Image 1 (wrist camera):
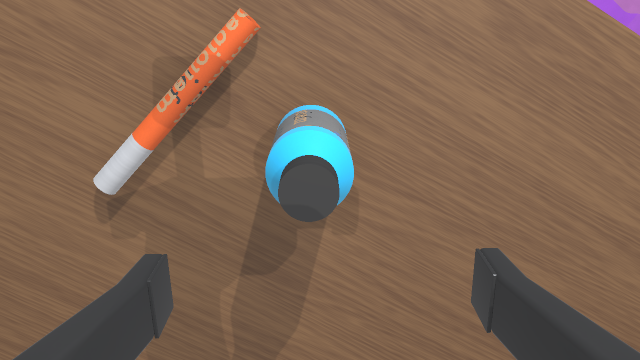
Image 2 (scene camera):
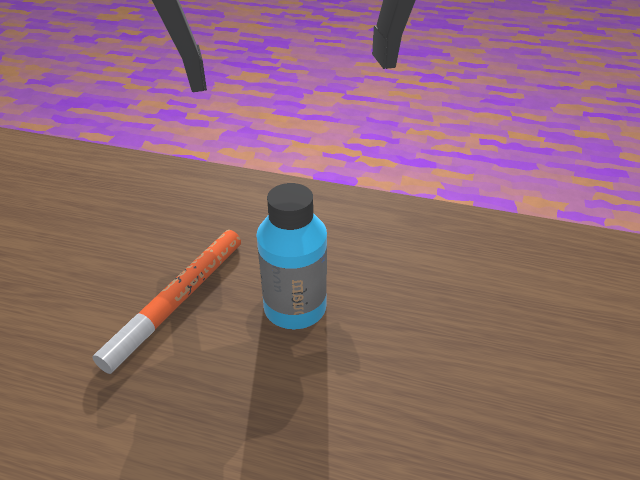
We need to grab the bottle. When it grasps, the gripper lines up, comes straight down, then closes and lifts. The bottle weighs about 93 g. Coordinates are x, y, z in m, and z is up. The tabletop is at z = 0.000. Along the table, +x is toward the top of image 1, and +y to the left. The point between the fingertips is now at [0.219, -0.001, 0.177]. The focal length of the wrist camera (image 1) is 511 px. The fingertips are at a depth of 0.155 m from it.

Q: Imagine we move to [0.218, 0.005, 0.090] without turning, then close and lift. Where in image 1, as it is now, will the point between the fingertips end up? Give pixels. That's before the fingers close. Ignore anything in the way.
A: [307, 186]

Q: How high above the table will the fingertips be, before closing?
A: 0.090 m

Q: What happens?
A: It's held firmly, and lifts cleanly.

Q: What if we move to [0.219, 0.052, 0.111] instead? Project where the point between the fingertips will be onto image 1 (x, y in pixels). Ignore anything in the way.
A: [197, 200]

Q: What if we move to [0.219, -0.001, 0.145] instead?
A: [321, 233]

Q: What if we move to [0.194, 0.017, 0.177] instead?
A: [268, 346]
